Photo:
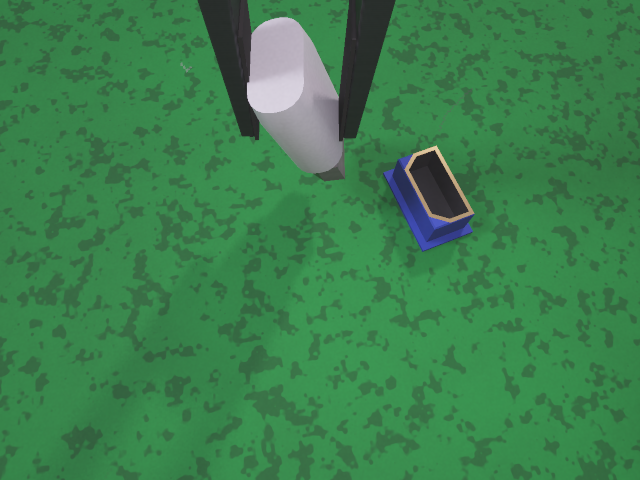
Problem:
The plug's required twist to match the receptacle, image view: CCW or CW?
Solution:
CCW
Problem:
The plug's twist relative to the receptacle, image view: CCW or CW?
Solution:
CW
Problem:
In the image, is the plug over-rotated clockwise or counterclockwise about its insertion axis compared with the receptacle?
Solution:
clockwise
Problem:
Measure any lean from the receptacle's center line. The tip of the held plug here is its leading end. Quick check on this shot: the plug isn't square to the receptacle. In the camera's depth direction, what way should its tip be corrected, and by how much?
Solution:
Toward the camera, 12.0°
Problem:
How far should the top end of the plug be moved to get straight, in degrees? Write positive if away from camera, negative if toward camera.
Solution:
+12.0°
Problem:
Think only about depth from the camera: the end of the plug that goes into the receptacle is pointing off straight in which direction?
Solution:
Away from the camera
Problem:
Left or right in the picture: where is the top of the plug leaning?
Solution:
Left
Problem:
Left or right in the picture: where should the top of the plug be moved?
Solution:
Right
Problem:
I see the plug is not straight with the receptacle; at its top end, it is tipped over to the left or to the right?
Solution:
It is tipped to the left.
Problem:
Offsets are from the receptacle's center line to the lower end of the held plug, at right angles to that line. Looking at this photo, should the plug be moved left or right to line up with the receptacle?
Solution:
It should be moved right.
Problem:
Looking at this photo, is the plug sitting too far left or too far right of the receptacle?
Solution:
It's sitting too far left.
